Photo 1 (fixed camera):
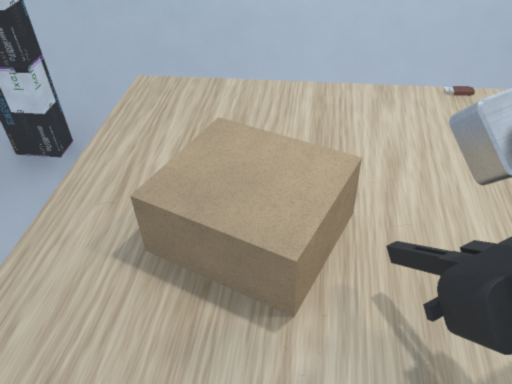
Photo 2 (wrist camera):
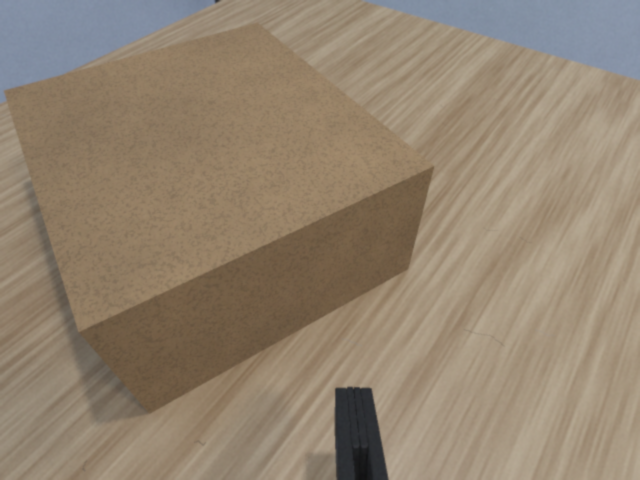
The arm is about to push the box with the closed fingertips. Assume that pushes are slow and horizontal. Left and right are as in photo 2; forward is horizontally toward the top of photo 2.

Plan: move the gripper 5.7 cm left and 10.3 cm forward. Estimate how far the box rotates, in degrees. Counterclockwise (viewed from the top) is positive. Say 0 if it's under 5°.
0

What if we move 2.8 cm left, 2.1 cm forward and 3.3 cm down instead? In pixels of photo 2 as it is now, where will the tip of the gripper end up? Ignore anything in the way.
(279, 384)

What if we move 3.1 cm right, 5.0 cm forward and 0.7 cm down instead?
(419, 291)
